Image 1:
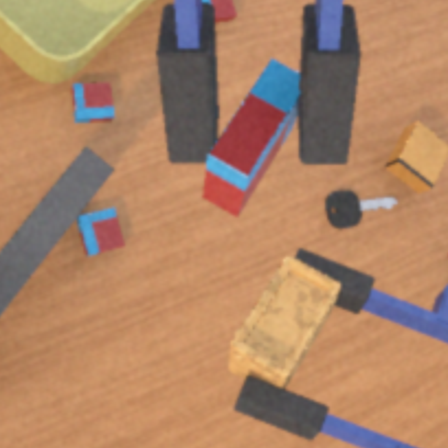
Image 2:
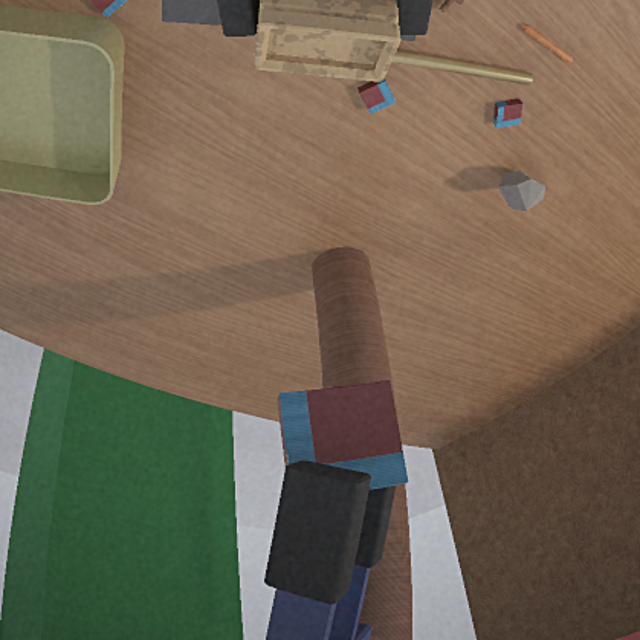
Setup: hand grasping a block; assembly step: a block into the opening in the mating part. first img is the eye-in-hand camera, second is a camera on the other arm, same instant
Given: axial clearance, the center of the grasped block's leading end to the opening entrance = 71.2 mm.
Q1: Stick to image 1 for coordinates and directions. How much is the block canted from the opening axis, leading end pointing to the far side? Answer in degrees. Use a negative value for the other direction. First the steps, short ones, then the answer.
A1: If it were straight, the block would be seen about 32° from end-on
It's seen about 23° from end-on
Its rear end leans 32 - 23 = 9° to the near side, so its leading end points to the far side
Answer: 9
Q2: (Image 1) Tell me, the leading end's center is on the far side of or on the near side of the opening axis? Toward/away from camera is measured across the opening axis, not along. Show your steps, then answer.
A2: Image 1: leading end at (248, 162), opening at (287, 313)
Image 2: leading end at (332, 390), opening at (324, 55)
Let g be the gap along the axis, d the offset away from image 1's camera, and s the offset to the right in image 1
s ≈ -14.2 mm
In image 1 it looks 26.3 mm out along the axis: 0.38 g + 0.92 d + 0.08 s = 26.3
In image 2 it looks 65.5 mm out along the axis: 0.8 g + 0.13 d - 0.58 s = 65.5
Solving: g = 71.5 mm, d = 0.3 mm
Answer: far side
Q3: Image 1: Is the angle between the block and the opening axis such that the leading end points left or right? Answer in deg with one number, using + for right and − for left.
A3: -4
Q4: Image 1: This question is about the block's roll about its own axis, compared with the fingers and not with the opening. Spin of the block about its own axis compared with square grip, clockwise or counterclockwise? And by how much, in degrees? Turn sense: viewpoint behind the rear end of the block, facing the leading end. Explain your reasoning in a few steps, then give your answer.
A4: Across its leading end, its midline runs from (231, 152) to (265, 172)
Square in the fingers, that would run from (228, 161) to (268, 163)
So it's rolled about 29° clockwise
Answer: 29° clockwise
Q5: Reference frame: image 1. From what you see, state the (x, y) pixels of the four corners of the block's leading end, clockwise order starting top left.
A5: (258, 109), (292, 128), (237, 218), (202, 197)
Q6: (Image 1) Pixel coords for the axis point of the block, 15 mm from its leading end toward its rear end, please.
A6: (256, 130)
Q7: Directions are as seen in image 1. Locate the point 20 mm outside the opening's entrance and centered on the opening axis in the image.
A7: (294, 284)
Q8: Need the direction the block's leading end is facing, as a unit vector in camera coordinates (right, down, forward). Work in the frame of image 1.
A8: [-0.07, 0.30, 0.95]
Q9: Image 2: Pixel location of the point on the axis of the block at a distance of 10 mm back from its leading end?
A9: (339, 438)
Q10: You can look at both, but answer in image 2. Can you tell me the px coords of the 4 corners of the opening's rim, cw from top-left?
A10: (269, 32), (386, 45), (374, 75), (265, 64)
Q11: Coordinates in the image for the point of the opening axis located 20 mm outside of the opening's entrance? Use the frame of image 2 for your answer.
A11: (324, 132)
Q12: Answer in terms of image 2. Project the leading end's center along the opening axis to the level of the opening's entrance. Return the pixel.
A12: (334, 89)
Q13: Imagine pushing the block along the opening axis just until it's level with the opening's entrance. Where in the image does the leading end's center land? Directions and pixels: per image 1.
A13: (235, 302)
